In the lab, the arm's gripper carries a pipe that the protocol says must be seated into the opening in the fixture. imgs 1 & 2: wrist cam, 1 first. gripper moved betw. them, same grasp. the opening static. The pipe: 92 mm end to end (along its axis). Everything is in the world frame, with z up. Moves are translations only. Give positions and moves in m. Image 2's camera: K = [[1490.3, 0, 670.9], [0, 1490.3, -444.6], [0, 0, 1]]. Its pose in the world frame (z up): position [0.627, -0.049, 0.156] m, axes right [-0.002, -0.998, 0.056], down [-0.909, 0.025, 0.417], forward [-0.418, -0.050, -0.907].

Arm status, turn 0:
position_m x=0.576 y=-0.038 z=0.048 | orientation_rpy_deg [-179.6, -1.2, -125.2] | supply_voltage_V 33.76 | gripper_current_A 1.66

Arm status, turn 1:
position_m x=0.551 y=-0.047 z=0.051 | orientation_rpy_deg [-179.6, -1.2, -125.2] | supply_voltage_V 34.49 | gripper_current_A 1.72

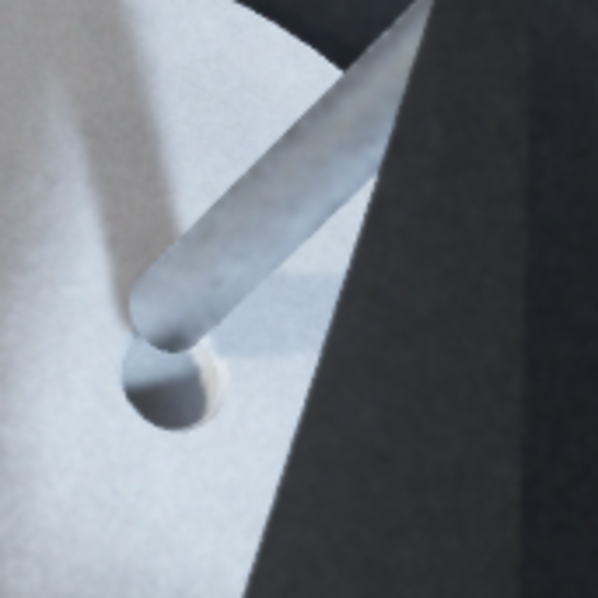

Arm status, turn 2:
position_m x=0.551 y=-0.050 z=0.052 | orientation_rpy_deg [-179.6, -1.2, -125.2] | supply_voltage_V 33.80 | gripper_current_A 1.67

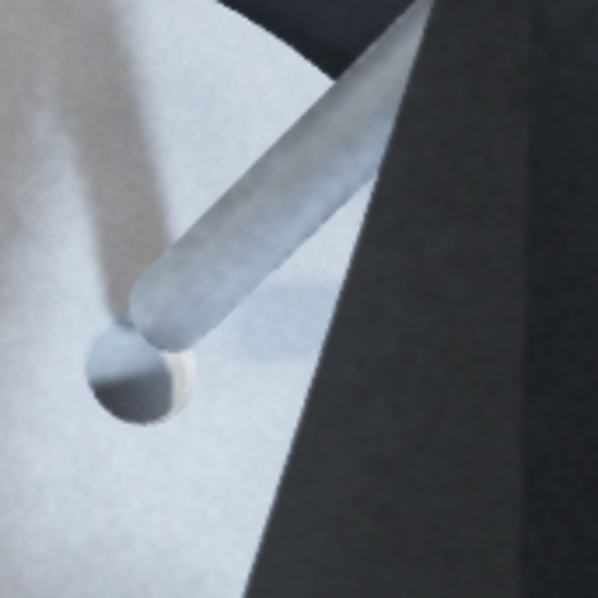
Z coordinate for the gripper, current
0.052
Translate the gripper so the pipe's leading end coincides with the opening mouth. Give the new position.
x=0.548 y=-0.048 z=0.056
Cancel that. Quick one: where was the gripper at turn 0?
x=0.576 y=-0.038 z=0.048
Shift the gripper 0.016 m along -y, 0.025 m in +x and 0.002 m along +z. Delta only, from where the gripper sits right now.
x=0.025 y=-0.016 z=0.002
